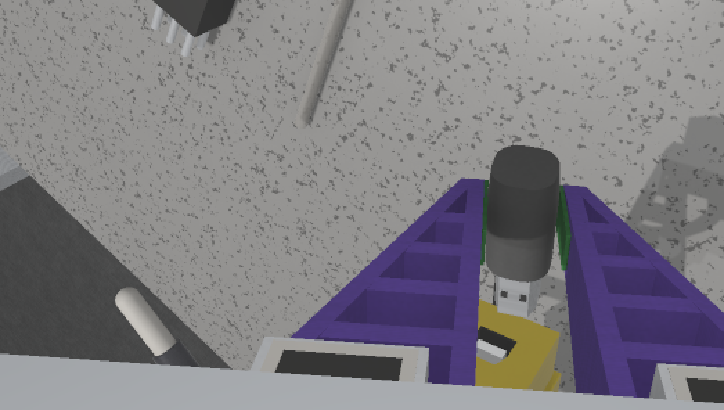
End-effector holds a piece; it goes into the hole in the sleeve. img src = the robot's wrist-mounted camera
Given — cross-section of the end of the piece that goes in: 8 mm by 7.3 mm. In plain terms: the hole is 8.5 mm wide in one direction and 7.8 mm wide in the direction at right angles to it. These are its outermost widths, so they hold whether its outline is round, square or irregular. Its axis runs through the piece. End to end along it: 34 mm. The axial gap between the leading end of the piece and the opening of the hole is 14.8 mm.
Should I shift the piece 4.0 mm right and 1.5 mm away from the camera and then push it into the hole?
No. That move goes the wrong way. Tilt the piece's tail end 2.1° right and 6.2° away from the camera, pivoting on its leading end. Turn it 14.4° clockwise, as seen from its tail end. Move the piece 4.0 mm left and 1.5 mm away from the camera. Then guide it straight in.
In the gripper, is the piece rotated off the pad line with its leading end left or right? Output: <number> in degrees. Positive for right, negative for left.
2.4
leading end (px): [516, 301]
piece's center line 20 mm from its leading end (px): [521, 226]
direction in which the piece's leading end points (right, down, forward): [-0.01, 0.78, 0.62]
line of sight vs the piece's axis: 39.6°
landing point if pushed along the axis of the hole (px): [509, 354]
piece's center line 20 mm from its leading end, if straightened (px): [526, 218]
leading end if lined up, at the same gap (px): [495, 292]
